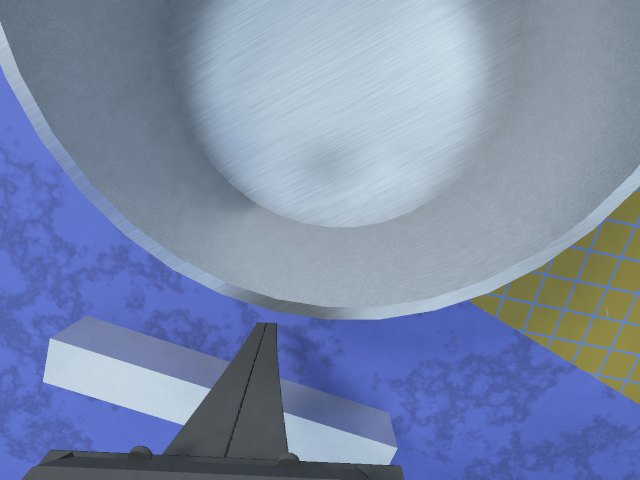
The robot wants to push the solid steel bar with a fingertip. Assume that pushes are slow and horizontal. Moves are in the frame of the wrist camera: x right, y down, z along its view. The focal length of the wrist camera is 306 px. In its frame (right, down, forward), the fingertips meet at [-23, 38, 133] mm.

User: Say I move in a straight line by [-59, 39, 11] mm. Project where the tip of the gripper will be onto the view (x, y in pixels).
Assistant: [145, 404]

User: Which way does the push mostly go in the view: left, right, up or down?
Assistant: left

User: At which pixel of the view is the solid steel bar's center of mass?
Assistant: [229, 398]

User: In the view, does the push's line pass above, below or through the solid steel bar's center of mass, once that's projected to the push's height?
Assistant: Above it

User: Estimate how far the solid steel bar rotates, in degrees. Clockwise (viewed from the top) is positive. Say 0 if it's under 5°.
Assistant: -20
